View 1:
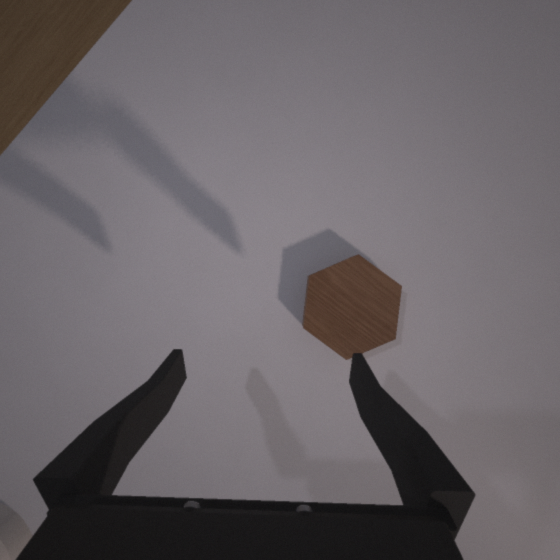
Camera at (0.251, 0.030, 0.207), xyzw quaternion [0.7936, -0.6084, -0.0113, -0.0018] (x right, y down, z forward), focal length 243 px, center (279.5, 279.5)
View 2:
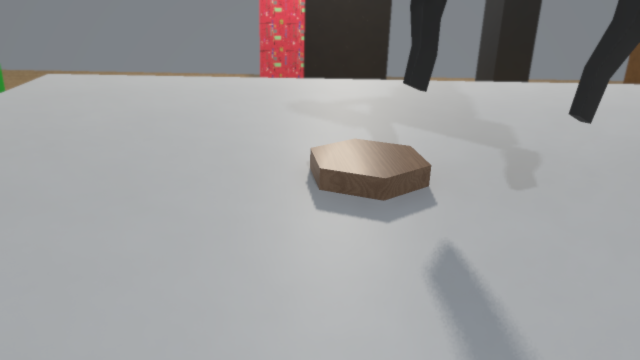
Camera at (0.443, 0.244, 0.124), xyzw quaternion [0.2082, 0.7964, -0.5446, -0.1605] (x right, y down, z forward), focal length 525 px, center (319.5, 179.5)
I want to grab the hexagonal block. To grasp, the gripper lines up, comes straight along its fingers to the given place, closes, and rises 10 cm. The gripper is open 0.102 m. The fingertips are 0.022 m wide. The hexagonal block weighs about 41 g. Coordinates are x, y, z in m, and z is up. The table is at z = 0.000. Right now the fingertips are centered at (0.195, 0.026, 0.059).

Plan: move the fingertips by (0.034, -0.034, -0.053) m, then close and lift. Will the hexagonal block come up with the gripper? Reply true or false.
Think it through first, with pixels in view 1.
Open fingertips: (260, 312) and (384, 315)
Their height above the table: 0.006 m
Way in: a finger hits the hexagonal block at (388, 335).
Answer: false

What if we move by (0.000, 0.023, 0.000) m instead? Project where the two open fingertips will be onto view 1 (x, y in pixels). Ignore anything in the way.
(149, 354) and (314, 358)

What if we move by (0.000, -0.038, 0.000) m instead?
(244, 380) and (411, 384)

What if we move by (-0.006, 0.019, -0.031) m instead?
(175, 349) and (312, 352)

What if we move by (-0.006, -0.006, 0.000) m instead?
(191, 376) and (356, 380)
